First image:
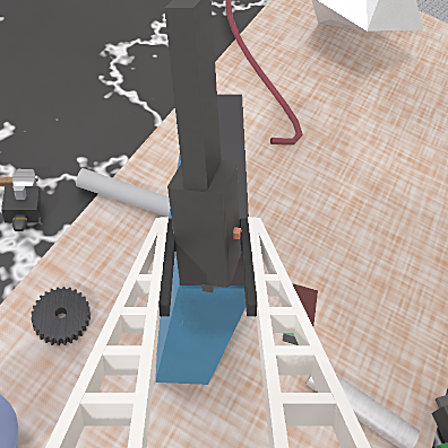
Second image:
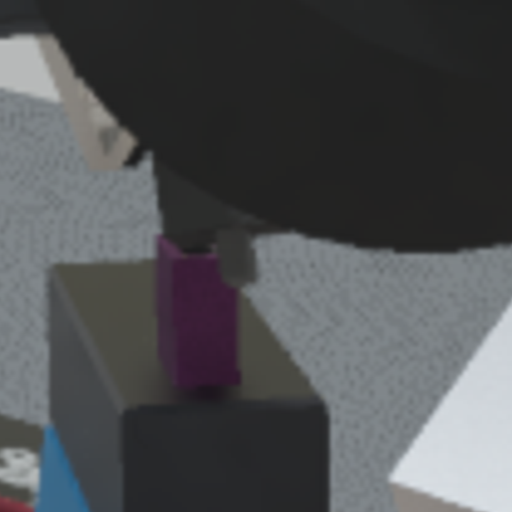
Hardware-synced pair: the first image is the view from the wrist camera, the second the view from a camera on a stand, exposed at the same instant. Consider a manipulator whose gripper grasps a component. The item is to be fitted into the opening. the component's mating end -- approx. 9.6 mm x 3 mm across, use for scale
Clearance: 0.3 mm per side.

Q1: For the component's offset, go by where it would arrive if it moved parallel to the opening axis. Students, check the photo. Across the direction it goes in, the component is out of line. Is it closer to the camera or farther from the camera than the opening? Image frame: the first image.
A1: Closer
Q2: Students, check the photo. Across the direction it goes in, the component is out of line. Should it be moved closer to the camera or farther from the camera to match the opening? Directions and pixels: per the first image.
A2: Farther
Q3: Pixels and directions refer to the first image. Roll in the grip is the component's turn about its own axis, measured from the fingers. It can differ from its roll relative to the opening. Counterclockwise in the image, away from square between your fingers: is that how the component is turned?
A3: No
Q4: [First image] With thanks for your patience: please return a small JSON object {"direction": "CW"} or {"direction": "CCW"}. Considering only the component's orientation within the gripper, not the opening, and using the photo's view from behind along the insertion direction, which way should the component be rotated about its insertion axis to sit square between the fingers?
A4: {"direction": "CCW"}
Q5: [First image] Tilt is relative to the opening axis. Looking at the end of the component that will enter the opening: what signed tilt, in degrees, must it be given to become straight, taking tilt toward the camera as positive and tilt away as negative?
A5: -20°
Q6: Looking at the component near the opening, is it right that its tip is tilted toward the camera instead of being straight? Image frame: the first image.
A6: Yes
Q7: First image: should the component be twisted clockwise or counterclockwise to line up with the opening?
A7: counterclockwise
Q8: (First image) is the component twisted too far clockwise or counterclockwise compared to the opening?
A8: clockwise
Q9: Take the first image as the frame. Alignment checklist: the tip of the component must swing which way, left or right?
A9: left
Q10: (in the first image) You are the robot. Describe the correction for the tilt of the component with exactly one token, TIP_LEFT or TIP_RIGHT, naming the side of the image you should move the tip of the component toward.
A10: TIP_LEFT
